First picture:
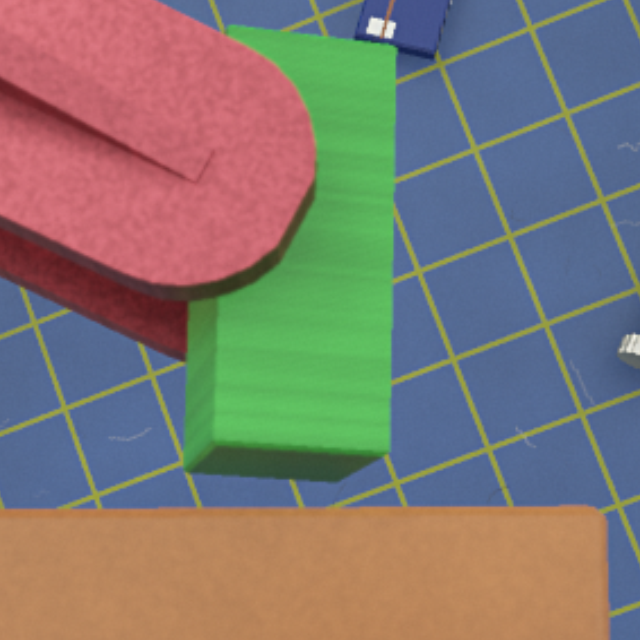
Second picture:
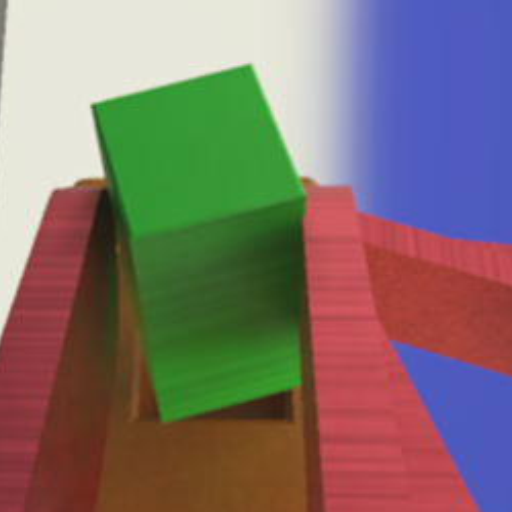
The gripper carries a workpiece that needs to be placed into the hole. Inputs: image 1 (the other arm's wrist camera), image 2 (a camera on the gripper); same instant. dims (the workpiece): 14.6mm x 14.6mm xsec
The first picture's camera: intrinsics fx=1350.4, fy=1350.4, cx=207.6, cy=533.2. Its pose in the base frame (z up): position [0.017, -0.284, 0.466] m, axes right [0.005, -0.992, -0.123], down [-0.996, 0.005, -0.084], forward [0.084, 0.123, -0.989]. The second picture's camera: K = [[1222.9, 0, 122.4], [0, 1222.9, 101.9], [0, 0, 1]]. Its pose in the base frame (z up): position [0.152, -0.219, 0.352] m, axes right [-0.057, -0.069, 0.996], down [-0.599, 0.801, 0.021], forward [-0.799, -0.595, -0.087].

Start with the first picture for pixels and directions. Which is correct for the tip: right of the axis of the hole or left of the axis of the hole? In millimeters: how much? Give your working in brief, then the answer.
Tip at (281, 465), hole at (305, 527)
Gap along the axis ≈ 5.4 mm
Pushed straight in, it lands at (280, 527)
Its miss has a component of 24.8 px left
Scale that way ≈ 11.74 px/mm
Offset = 24.8 / 11.74 = 2.1 mm
Answer: 2.1 mm left
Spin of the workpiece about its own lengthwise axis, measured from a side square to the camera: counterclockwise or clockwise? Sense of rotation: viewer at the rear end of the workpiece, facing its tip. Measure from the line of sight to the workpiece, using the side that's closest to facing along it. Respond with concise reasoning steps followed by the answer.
Across its tip, its midline runs from (197, 459) to (363, 470)
Square to the camera, that would run from (195, 463) to (366, 467)
So it's rolled about 13° counterclockwise
Answer: counterclockwise
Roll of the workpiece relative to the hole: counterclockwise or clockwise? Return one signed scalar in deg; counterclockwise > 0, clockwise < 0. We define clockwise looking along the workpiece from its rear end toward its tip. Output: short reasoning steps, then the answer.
Across its tip, its midline runs from (197, 459) to (363, 470)
Matched to the hole, that would run from (196, 464) to (366, 466)
So it's rolled about 17° counterclockwise
Answer: +17
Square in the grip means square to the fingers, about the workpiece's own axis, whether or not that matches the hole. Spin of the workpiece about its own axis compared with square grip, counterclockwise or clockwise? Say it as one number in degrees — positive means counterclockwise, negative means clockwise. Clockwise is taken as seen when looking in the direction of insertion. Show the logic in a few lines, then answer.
Across its tip, its midline runs from (197, 459) to (363, 470)
Square in the fingers, that would run from (196, 464) to (366, 466)
So it's rolled about 17° counterclockwise
Answer: +17
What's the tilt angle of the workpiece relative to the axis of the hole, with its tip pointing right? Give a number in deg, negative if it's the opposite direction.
-1
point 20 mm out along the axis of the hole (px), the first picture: (305, 300)
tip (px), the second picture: (212, 343)
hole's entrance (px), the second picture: (212, 347)
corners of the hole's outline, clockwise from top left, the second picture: (144, 283), (283, 283), (287, 417), (137, 415)
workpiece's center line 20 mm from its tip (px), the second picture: (202, 244)
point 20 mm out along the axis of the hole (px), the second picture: (204, 257)
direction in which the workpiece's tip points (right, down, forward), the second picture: [0.10, 0.62, 0.78]
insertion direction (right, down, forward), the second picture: [0.10, 0.60, 0.79]
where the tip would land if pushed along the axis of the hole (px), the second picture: (214, 365)
